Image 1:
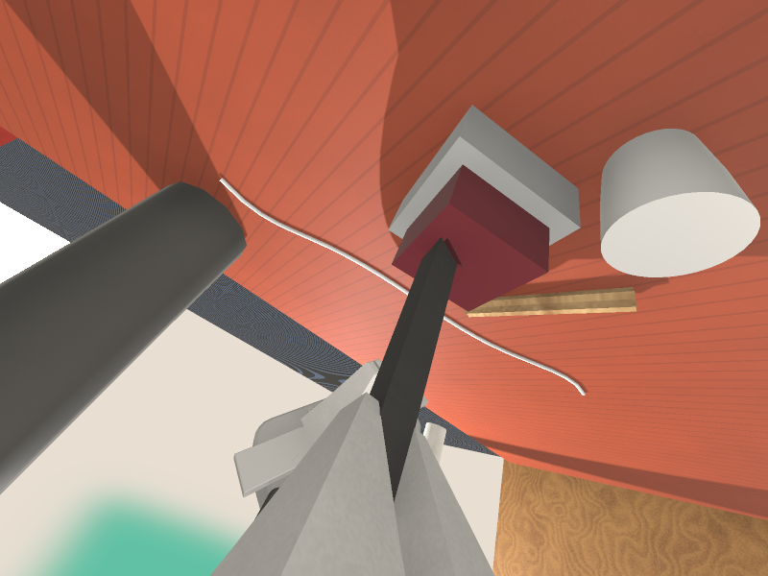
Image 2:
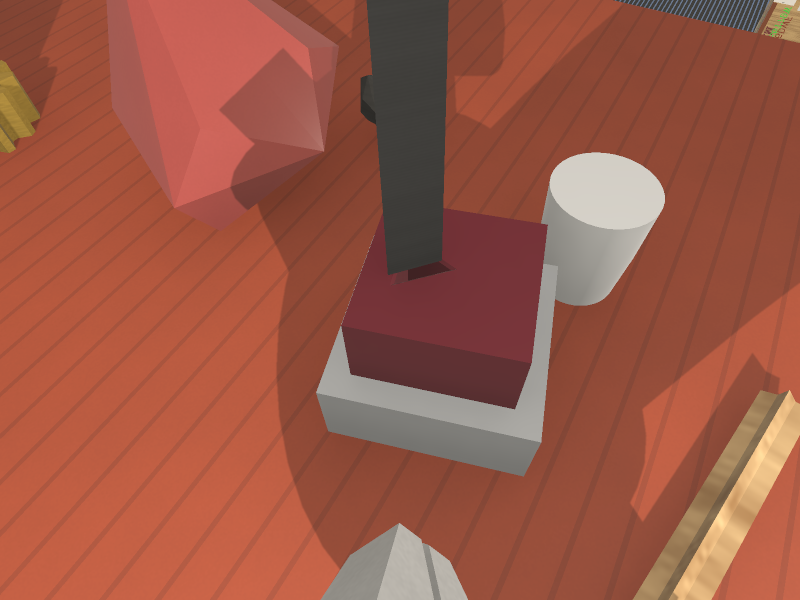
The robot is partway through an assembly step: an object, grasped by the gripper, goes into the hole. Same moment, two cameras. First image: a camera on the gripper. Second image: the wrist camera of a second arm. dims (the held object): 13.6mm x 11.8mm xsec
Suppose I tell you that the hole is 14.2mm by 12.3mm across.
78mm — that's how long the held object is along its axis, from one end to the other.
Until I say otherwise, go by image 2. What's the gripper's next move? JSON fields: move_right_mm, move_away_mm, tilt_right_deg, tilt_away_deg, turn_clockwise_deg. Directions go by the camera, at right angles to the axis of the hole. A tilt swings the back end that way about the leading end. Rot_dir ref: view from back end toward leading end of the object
{"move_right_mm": 2.0, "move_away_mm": -0.7, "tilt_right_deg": 1, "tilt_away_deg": -6, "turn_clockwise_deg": 3}
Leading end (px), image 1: (439, 254)
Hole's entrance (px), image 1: (444, 255)
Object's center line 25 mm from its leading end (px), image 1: (423, 303)
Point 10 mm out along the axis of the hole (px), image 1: (438, 275)
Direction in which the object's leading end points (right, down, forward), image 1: [0.33, -0.70, 0.63]
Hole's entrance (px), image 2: (417, 262)
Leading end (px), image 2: (409, 257)
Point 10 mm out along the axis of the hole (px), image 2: (417, 234)
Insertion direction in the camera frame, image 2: [0.02, 0.59, 0.81]
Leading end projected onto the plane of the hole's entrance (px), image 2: (409, 260)
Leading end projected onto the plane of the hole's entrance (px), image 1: (440, 251)
